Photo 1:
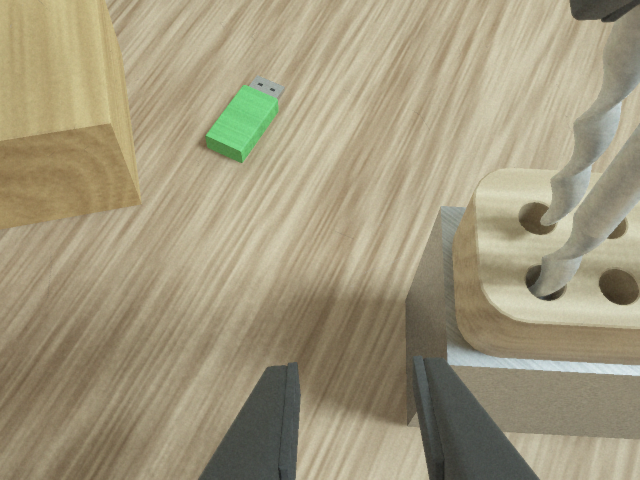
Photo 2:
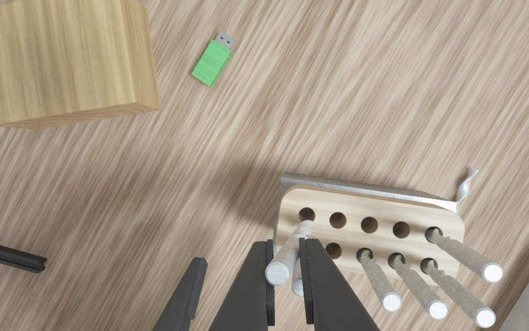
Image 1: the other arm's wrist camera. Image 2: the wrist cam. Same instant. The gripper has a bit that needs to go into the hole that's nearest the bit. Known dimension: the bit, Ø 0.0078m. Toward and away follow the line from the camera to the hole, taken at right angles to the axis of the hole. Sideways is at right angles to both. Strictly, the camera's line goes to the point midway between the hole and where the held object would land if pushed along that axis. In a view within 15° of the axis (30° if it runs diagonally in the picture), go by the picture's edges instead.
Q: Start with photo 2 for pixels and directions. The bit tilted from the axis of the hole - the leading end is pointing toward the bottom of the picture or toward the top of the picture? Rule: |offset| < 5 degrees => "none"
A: none

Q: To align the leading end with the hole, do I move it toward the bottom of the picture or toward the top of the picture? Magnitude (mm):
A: up, 4.1 mm

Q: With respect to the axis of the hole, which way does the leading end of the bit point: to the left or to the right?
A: right

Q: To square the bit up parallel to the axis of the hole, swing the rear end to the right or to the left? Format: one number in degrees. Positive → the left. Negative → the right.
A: -6.3

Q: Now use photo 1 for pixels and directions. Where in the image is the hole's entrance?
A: (537, 217)

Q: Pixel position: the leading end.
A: (554, 215)

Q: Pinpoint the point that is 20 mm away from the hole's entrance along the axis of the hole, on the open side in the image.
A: (566, 171)

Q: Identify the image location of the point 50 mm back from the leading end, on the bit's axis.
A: (623, 65)

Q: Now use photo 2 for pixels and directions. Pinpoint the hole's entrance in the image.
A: (306, 215)

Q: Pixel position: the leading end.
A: (307, 225)

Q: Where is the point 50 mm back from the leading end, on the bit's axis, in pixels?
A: (295, 245)

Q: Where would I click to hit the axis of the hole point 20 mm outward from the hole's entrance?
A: (306, 221)

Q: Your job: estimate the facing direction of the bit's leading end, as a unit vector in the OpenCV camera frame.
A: [0.21, -0.02, 0.98]

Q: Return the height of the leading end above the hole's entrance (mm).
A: 7.8 mm

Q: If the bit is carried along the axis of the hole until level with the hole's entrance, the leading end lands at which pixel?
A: (307, 222)

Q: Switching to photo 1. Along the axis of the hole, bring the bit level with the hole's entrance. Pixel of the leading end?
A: (543, 231)
